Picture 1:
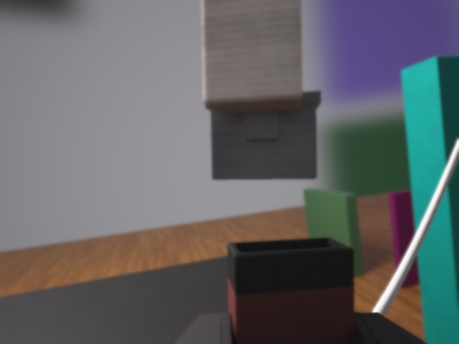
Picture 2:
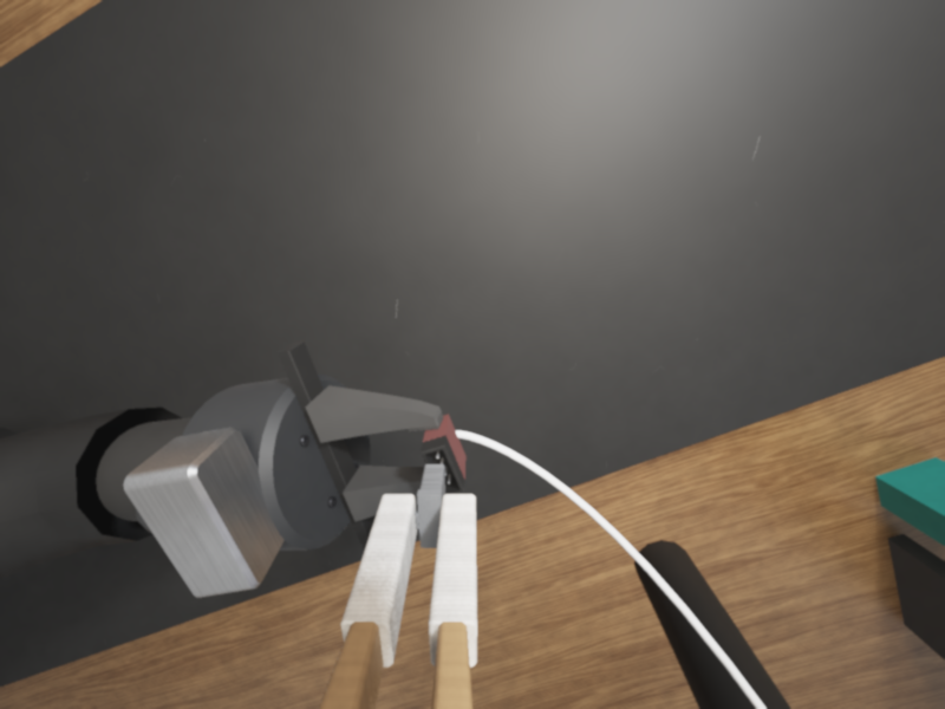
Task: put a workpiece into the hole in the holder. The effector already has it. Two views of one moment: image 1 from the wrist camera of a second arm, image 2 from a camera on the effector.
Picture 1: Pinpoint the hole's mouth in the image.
[287, 244]

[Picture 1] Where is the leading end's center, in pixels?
[263, 178]

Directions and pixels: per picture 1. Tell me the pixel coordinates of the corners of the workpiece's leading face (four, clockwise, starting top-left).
[210, 179], [218, 178], [314, 177], [317, 179]

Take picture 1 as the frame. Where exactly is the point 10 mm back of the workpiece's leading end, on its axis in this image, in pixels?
[263, 127]

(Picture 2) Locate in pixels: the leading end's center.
[435, 487]

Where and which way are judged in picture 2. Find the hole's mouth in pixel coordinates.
[443, 472]

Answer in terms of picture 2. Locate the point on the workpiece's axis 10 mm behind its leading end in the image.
[432, 508]

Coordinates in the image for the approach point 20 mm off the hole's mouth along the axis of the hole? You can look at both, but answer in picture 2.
[438, 511]

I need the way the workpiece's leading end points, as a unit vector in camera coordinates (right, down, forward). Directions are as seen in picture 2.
[0.01, -0.35, 0.94]

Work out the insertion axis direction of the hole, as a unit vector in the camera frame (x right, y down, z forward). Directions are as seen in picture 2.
[0.00, -0.35, 0.94]

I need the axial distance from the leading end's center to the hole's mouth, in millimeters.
13

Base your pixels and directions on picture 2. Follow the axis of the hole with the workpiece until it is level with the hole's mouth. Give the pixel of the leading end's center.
[438, 463]

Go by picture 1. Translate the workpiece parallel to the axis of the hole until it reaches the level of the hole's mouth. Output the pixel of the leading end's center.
[265, 246]

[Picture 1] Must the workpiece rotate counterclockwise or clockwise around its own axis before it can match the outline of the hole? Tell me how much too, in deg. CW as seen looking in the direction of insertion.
19.0° counterclockwise

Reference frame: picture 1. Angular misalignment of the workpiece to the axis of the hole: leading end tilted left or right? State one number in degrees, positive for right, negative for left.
-0.1

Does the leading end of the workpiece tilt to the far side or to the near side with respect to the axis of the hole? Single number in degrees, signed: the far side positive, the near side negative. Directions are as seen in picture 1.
0.4

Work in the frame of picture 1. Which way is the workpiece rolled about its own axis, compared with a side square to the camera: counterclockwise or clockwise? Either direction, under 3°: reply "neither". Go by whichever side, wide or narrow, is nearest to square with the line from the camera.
clockwise
